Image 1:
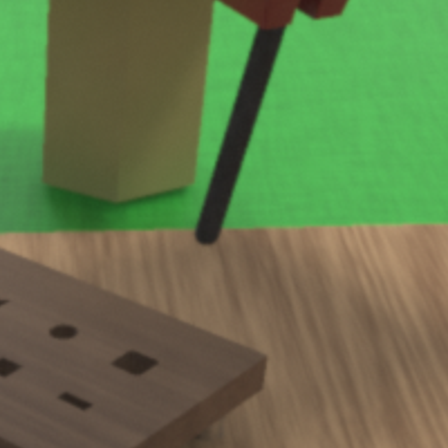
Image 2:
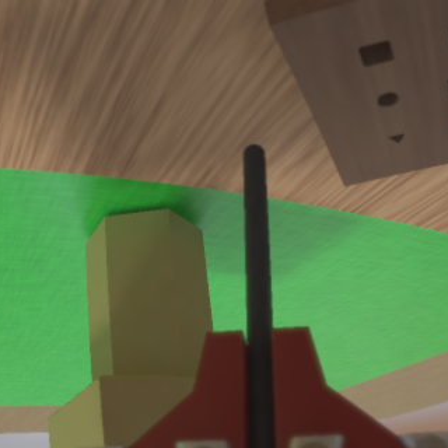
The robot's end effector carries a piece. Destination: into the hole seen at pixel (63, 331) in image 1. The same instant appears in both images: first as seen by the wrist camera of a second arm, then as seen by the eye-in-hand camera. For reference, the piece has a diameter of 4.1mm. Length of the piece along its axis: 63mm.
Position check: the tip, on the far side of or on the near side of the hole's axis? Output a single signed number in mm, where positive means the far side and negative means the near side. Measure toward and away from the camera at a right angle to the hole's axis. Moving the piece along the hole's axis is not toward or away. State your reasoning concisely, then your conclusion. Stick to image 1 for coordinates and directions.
Image 1: tip at [203, 243], hole at [63, 331]
Image 2: tip at [253, 146], hole at [388, 100]
Let g be the gap along the axis, d the offset away from image 1's camera, and s the offset to the right in image 1
s ≈ 21.1 mm
In image 1 it looks 14.8 mm out along the axis: 0.86 g + 0.51 d - 0.03 s = 14.8
In image 2 it looks -25.7 mm across the axis (right is positive): -0.83 d - 0.55 s = -25.7
Solving: g = 7.9 mm, d = 17.0 mm
=> 17.0
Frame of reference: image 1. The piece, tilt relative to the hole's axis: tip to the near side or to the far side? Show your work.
If it were straight, the piece would be seen about 63° from end-on
It's seen about 61° from end-on
Its back end leans 63 - 61 = 2° to the near side, so its tip points to the far side
=> Far side
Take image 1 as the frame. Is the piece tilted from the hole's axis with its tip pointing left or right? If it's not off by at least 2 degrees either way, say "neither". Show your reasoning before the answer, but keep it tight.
Tip at [203, 243]
30 mm back along its center line: [258, 69]
If it were straight, that would be at [225, 62]
The difference has a component of 33.5 px right
At about 6.97 px/mm, that's 33.5 / 6.97 = 4.8 mm
Its back end leans asin(4.8 / 30) = 9° that way, so its tip points left
=> Left
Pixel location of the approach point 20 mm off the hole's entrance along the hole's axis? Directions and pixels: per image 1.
[68, 218]
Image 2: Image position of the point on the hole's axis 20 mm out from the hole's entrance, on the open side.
[413, 186]
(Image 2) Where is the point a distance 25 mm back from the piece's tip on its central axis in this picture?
[257, 261]
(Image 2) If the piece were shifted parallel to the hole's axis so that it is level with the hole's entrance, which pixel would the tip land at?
[248, 114]
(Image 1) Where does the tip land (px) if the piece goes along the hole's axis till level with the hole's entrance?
[198, 285]
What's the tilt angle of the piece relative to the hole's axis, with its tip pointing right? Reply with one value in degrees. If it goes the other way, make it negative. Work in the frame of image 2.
4
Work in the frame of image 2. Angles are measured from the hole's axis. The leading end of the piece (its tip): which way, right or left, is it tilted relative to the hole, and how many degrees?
Right, 4°
